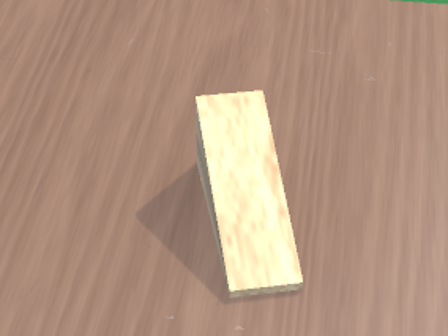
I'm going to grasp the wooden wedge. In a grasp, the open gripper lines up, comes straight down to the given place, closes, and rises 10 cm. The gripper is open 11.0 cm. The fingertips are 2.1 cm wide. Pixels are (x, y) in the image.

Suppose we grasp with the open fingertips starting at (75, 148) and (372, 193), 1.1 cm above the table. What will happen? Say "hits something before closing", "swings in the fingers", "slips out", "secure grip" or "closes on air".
secure grip
